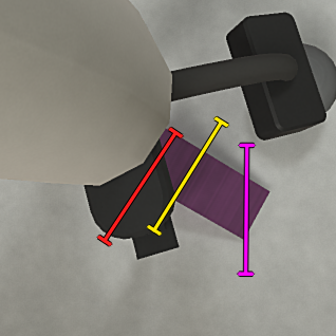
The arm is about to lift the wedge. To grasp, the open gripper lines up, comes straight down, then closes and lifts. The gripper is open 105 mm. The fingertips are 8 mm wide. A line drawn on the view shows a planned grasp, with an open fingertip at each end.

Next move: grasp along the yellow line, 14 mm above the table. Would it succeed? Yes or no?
Yes
